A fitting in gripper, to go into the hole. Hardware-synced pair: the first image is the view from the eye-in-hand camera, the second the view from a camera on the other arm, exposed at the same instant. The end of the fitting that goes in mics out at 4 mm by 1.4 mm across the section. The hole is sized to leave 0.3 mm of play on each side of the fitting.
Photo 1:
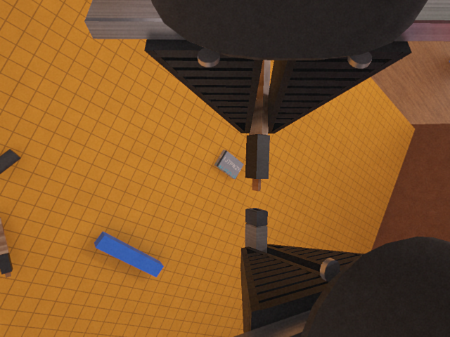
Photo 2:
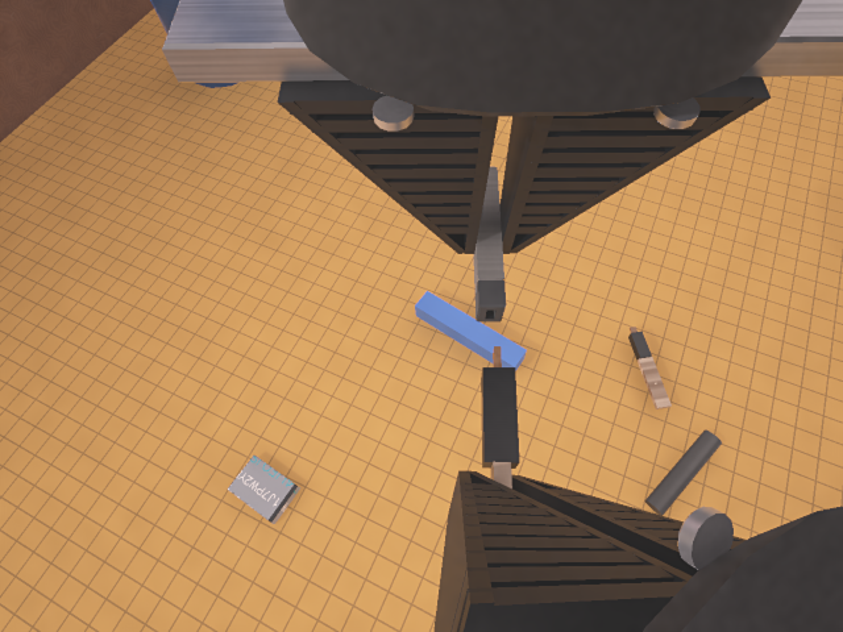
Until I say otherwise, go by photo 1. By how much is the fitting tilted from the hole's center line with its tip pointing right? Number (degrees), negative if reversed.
-1
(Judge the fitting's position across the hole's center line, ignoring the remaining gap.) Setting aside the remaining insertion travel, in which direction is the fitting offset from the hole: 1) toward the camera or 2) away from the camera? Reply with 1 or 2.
1
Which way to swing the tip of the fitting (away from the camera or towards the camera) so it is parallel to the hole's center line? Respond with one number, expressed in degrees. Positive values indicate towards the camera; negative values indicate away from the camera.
-1
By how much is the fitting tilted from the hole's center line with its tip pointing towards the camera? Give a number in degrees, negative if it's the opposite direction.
1
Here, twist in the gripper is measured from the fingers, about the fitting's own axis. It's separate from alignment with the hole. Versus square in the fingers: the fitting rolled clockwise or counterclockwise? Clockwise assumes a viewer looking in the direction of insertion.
counterclockwise
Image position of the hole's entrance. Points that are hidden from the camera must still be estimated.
(256, 209)
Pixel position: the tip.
(256, 190)
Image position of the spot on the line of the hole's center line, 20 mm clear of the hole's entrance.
(257, 161)
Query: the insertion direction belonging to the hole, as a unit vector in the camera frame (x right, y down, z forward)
[-0.01, 1.00, 0.03]
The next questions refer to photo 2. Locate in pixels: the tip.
(496, 349)
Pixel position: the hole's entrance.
(490, 314)
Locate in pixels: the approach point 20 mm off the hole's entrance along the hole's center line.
(495, 408)
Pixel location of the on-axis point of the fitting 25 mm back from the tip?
(500, 477)
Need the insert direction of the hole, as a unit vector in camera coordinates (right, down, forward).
[0.01, -0.91, 0.41]
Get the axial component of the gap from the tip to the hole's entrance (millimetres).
8 mm
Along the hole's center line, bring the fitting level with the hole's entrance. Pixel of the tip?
(494, 313)
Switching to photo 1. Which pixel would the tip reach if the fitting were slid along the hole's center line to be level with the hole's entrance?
(255, 210)
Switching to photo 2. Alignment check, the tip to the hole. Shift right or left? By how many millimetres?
left, 1 mm
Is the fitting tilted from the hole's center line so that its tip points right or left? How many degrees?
right, 1°
